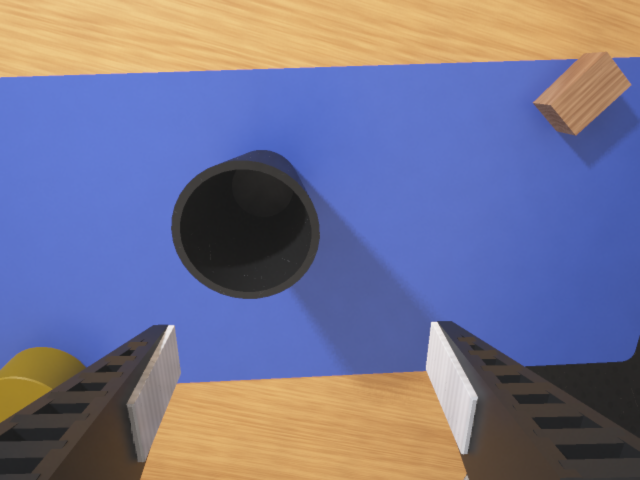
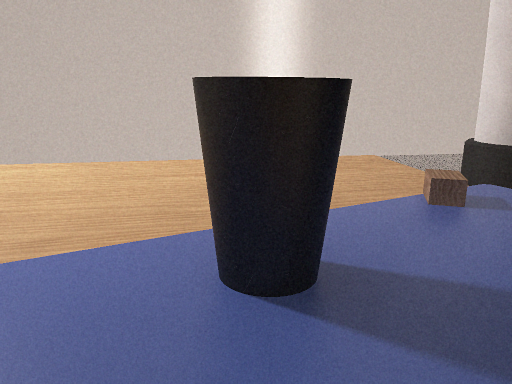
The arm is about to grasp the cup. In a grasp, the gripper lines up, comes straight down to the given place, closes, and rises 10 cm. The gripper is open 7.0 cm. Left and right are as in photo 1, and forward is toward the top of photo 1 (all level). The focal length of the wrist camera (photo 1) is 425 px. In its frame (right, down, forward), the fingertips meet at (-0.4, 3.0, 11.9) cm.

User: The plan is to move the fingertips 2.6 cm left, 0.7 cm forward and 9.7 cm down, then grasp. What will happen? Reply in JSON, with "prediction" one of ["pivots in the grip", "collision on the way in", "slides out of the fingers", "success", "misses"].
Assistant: {"prediction": "success"}
